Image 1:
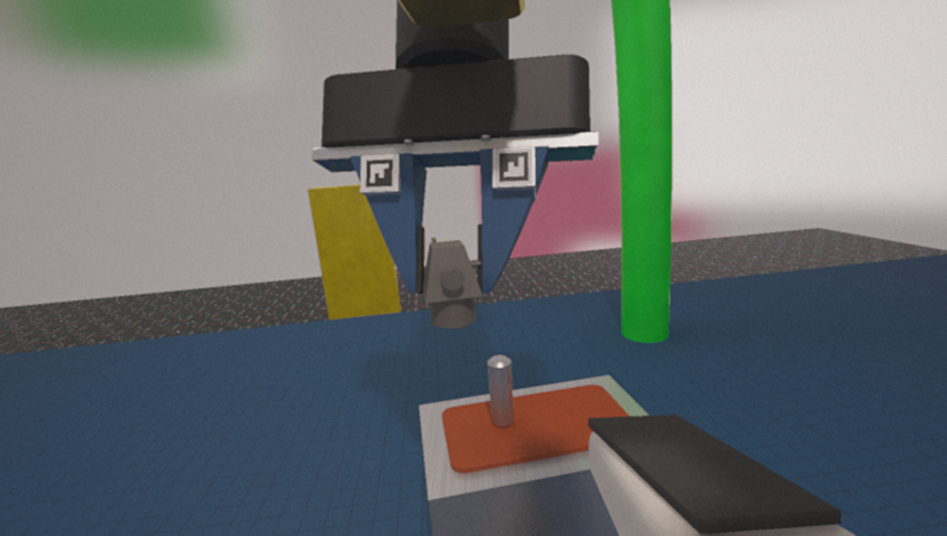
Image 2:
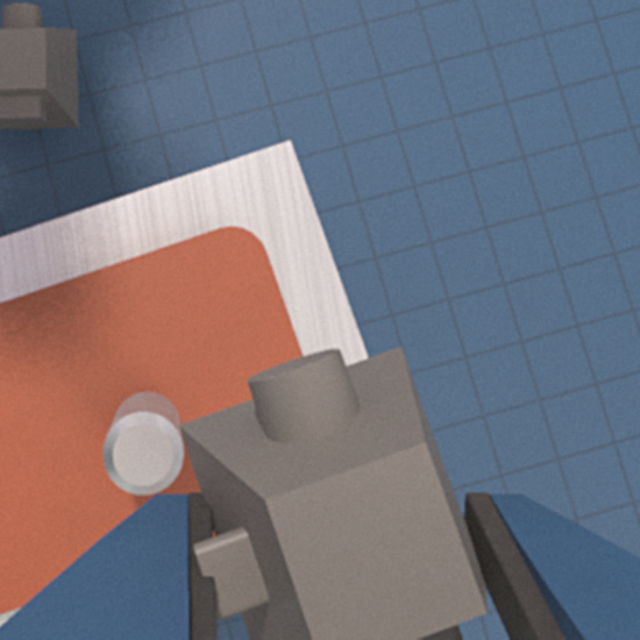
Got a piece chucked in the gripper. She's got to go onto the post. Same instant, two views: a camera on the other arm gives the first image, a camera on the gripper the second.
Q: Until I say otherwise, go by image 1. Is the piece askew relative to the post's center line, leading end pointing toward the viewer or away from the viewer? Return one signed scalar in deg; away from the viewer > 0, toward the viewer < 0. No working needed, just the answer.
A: 0.0
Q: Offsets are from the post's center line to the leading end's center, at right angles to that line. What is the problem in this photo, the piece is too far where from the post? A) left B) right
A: A
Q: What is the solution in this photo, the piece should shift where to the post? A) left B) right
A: B
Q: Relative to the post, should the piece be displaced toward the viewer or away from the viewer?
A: Toward the viewer
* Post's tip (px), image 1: (499, 359)
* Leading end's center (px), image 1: (453, 320)
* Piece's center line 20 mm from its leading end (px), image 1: (449, 276)
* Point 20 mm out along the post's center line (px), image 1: (496, 317)
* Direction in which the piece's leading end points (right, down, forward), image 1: [0.07, 0.97, 0.25]
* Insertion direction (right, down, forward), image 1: [0.07, 0.97, 0.25]
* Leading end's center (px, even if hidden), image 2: (311, 478)
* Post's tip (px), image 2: (143, 454)
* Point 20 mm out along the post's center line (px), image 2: (139, 482)
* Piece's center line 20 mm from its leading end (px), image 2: (343, 516)
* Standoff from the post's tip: 18.7 mm
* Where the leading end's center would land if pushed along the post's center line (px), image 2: (290, 453)
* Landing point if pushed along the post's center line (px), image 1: (457, 359)
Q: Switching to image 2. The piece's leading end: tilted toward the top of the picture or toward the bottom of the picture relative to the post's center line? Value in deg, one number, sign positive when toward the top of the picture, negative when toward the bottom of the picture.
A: 0.0
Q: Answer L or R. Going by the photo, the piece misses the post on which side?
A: R
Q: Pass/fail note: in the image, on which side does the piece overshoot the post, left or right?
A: Right
